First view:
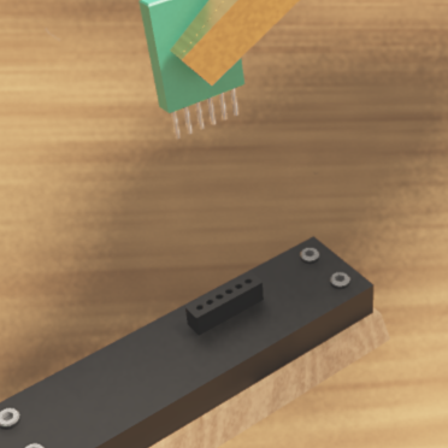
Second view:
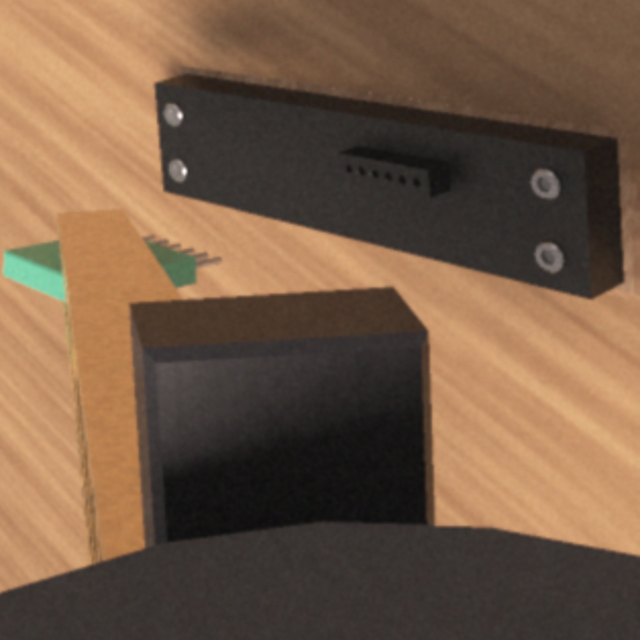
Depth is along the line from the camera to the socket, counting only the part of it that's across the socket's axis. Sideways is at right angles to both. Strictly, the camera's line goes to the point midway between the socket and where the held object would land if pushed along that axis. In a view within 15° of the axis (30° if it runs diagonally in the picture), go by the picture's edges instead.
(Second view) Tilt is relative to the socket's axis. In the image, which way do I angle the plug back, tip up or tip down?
Tip up

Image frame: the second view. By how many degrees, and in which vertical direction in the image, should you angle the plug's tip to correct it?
6.0° up

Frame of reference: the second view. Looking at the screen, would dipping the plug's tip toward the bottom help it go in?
No

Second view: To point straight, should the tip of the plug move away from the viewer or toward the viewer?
toward
